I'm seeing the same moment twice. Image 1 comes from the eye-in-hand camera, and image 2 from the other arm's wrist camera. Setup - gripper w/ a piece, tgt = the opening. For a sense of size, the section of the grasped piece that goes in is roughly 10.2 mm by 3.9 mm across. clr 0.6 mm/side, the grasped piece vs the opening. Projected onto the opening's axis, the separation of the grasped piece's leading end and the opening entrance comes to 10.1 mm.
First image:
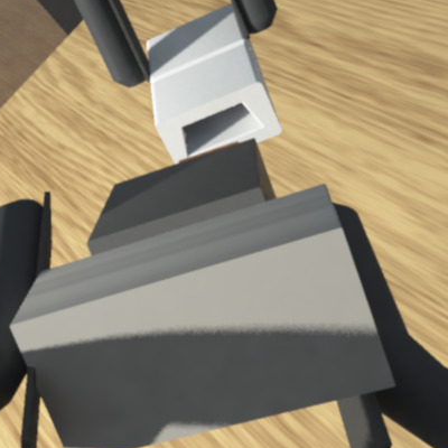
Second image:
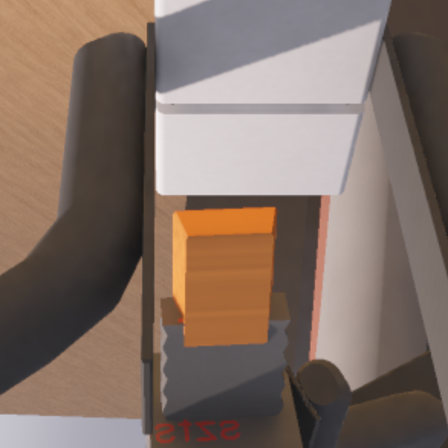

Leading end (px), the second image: [227, 221]
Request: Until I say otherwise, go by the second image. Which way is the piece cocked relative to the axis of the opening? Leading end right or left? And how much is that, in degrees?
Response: 3° left
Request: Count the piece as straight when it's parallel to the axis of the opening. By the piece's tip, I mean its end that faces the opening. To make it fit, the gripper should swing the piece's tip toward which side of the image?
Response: Right
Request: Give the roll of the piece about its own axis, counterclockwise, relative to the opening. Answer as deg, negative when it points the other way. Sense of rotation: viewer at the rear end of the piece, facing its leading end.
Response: -3
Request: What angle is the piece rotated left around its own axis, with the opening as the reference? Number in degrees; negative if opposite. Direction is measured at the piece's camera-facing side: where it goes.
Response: -3
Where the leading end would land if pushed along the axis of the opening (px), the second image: [232, 164]
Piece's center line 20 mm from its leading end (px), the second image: [222, 370]
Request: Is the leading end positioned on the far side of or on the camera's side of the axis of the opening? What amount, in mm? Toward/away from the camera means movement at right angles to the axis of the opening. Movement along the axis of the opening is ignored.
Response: 1.9 mm to the camera's side
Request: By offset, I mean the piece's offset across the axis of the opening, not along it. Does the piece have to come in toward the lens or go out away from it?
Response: out
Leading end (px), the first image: [213, 163]
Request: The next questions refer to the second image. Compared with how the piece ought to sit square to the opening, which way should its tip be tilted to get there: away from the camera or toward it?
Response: Toward it
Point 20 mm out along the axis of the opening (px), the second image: [236, 253]
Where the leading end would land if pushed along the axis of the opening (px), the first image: [205, 123]
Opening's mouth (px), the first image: [218, 128]
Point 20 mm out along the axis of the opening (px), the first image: [238, 213]
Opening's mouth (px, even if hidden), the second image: [248, 148]
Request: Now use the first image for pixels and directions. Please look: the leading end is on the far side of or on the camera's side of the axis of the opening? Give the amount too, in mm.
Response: 1.4 mm to the camera's side
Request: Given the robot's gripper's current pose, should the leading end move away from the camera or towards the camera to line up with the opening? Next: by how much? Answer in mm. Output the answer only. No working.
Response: 1.4 mm away
